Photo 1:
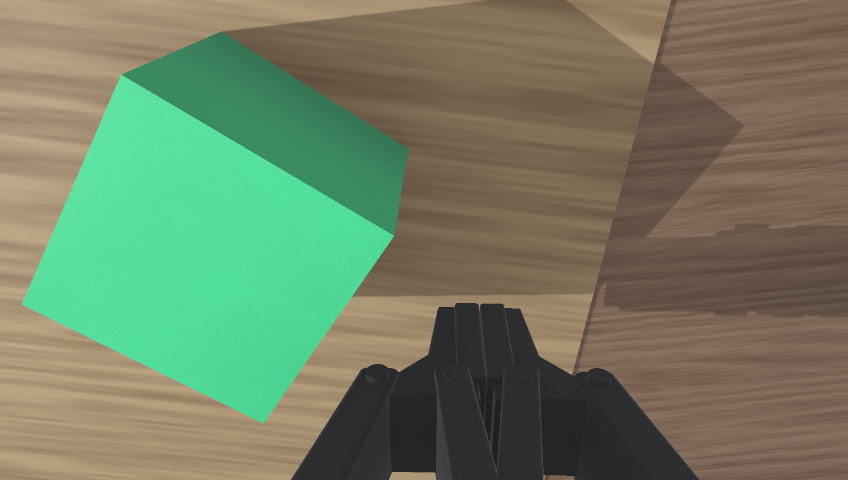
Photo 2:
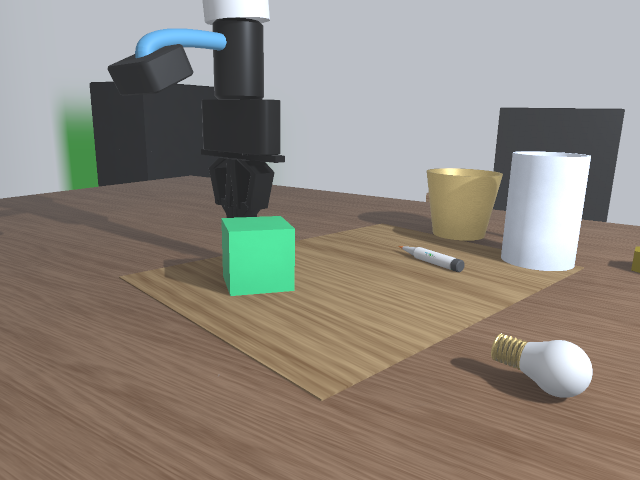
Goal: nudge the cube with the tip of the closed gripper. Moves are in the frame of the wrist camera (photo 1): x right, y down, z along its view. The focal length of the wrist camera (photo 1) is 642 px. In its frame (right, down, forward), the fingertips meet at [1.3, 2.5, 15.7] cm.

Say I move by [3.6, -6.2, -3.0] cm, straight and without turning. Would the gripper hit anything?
No

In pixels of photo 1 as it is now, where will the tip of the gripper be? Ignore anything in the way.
[675, 51]

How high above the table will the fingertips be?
3.1 cm

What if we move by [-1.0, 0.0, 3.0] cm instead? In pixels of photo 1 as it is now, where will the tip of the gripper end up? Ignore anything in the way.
[432, 325]
